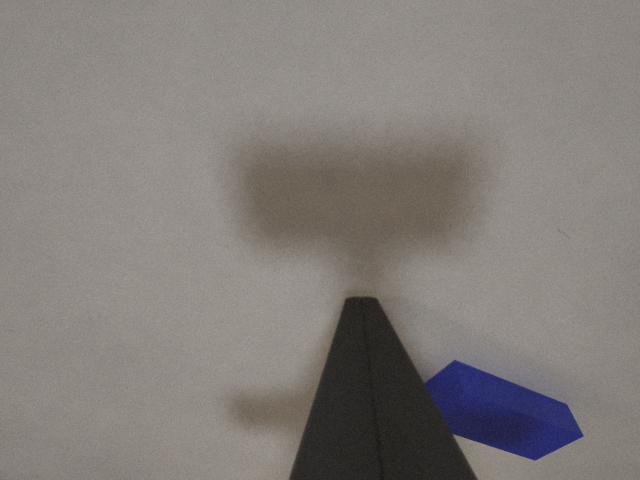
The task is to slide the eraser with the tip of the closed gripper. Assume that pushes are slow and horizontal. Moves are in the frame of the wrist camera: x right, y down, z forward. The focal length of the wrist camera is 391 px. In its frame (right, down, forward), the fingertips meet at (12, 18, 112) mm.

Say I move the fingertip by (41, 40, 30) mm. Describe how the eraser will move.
It slides along with almost no turn.
